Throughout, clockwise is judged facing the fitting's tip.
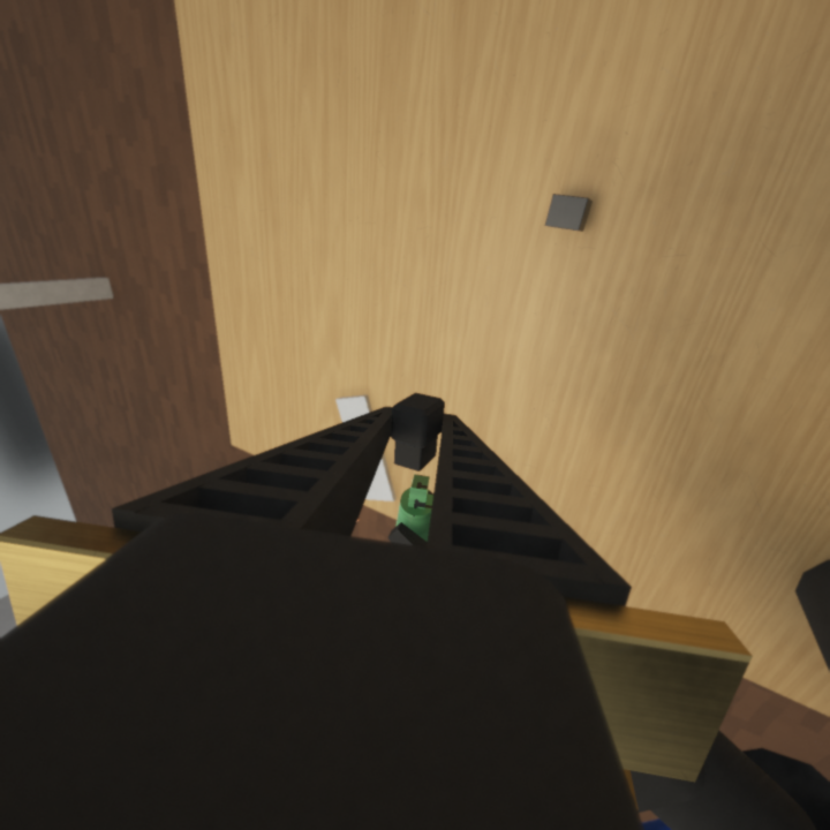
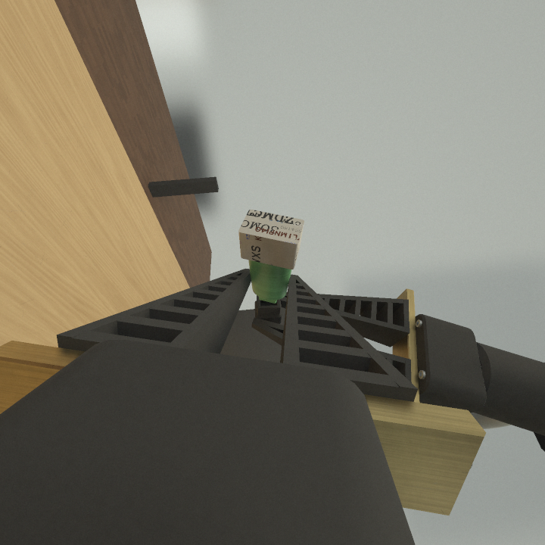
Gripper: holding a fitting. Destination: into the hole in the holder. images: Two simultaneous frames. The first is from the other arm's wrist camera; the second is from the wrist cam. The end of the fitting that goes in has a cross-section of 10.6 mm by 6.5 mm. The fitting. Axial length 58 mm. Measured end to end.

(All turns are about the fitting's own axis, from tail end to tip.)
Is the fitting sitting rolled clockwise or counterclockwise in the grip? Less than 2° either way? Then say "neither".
Counterclockwise
